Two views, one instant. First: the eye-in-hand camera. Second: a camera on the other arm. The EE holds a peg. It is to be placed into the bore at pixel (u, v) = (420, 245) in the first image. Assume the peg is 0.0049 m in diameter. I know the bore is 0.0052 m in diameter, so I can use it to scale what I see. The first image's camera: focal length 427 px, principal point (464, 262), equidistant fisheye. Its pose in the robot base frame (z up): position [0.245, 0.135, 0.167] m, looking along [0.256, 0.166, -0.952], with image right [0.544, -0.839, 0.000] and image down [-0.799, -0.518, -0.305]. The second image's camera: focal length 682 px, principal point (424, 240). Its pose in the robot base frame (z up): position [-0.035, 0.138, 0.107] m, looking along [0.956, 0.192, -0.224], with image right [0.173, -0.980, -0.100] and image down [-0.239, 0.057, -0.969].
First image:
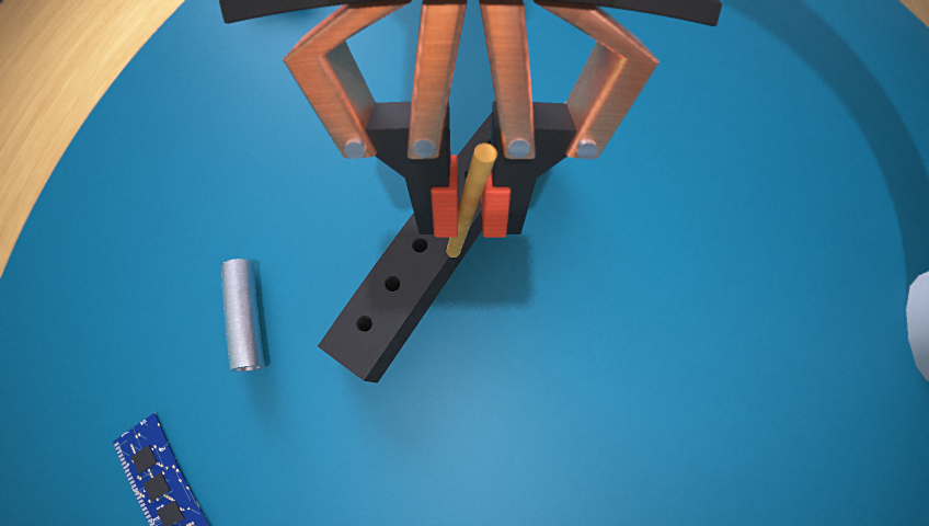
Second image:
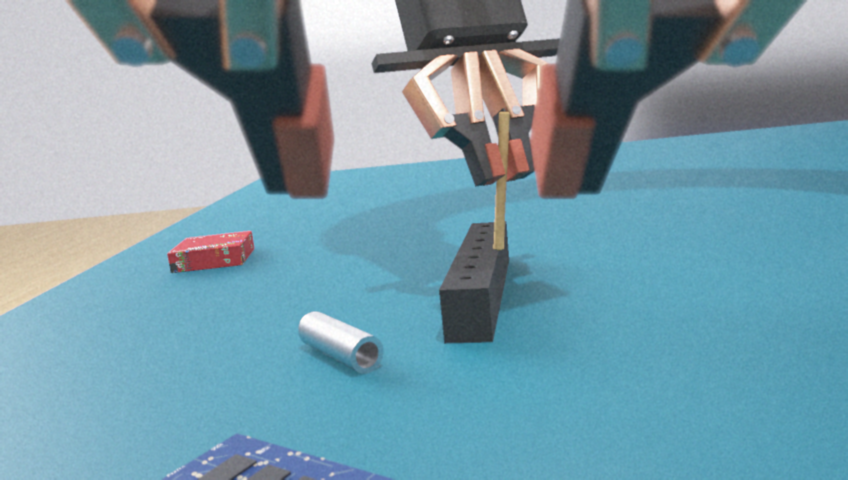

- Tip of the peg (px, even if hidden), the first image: (453, 251)
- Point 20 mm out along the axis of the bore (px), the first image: (413, 223)
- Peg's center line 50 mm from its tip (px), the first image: (475, 184)
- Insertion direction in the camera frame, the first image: [0.00, 0.31, 0.95]
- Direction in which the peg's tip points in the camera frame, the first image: [-0.13, 0.30, 0.95]
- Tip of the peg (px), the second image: (498, 249)
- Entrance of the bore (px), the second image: (474, 256)
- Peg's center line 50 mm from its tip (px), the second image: (502, 144)
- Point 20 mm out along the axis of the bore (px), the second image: (470, 216)
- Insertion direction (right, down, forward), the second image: [0.10, 0.97, 0.22]
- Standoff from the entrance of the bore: 2.0 mm
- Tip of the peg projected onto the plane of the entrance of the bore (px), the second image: (498, 253)
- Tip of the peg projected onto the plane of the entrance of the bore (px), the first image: (453, 253)

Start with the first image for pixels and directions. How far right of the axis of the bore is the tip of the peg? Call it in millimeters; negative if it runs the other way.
11.1

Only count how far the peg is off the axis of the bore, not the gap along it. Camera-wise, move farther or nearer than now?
Farther

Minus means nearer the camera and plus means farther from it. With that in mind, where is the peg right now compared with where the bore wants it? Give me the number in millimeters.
-5.3 mm

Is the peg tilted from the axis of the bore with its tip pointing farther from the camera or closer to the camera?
Farther

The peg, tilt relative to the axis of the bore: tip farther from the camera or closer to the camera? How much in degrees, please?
Farther, 2°

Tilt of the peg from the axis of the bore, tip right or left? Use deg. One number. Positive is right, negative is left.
-7

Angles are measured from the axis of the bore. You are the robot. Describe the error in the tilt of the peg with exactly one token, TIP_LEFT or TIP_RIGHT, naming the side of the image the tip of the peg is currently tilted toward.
TIP_LEFT

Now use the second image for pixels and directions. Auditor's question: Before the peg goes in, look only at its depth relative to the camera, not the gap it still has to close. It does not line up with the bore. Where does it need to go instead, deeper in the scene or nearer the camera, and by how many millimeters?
Nearer the camera, 2.7 mm

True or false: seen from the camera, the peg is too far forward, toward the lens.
False
